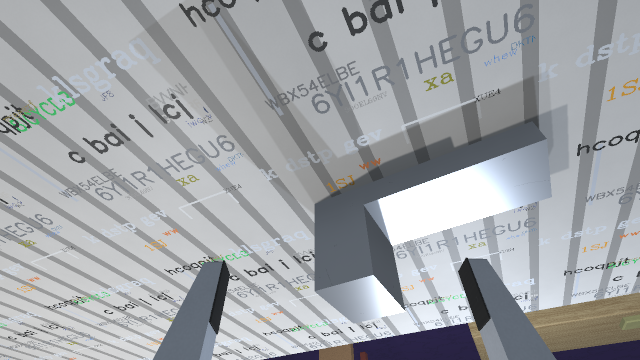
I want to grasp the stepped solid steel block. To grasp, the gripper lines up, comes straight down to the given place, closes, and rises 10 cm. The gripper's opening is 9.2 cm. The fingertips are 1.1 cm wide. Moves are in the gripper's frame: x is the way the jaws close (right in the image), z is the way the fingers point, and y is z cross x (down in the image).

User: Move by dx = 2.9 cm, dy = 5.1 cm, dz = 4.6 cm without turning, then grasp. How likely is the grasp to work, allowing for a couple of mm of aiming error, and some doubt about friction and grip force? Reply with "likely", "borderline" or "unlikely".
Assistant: unlikely

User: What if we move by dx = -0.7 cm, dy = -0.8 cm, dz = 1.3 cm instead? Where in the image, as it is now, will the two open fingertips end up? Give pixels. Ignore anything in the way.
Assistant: (211, 229) and (438, 226)

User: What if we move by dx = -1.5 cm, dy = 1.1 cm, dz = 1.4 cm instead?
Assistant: (204, 251) and (410, 249)
